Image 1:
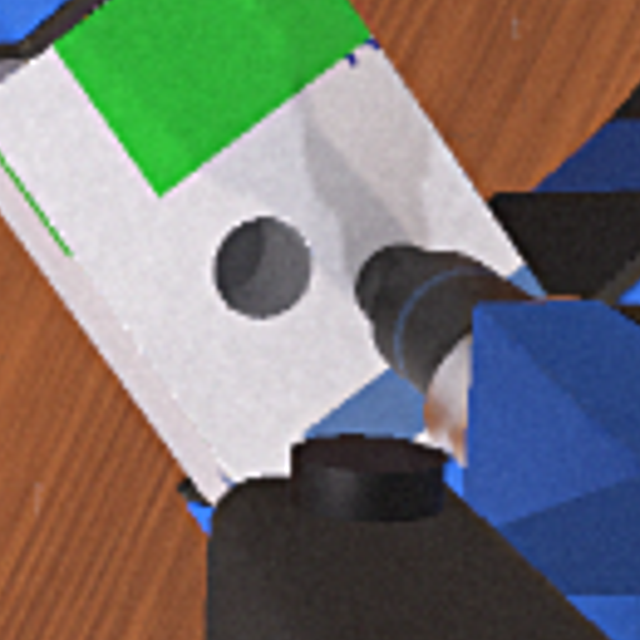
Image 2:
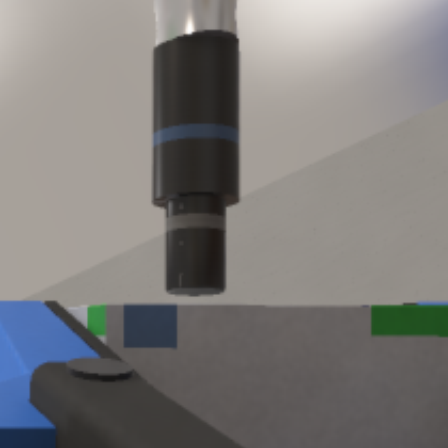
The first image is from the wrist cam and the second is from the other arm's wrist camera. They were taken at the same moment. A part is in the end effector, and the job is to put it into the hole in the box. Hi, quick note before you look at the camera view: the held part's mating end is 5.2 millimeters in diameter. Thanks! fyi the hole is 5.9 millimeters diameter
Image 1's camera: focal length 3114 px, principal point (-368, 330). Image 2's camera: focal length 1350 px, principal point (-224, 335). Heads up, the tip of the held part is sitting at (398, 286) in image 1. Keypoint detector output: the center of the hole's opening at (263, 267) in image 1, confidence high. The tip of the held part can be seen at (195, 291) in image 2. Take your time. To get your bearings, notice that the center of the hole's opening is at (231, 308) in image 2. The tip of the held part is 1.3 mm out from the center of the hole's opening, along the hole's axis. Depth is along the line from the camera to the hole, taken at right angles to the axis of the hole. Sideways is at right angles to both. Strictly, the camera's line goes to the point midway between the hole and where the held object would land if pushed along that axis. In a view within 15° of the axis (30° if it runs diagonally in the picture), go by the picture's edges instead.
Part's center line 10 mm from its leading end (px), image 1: (447, 324)
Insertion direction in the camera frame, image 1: [-0.14, -0.18, 0.97]
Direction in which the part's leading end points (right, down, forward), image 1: [-0.03, -0.22, 0.98]
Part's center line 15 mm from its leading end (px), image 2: (195, 128)
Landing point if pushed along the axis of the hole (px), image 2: (195, 306)
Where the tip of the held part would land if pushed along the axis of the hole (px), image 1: (389, 283)
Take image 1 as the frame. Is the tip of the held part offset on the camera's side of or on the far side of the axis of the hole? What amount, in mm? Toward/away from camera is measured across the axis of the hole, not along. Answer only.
7.4 mm to the far side
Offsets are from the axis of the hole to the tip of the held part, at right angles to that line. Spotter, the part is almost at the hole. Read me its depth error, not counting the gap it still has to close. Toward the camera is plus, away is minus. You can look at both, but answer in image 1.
-7.4 mm
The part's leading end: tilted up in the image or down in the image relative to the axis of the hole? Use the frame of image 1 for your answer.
Up
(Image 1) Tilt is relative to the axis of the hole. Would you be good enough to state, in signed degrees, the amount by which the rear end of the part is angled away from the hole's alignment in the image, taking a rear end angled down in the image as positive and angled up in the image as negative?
+5°
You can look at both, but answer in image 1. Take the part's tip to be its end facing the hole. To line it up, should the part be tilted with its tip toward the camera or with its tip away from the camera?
Tilt it 5° with its tip toward the camera.
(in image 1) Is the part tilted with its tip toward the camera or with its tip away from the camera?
It's tilted 5° with its tip away from the camera.
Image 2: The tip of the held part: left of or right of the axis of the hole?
Left
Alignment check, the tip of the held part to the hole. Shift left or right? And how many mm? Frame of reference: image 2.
3.2 mm right
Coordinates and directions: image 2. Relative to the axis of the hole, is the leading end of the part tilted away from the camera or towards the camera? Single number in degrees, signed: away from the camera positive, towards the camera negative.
-7
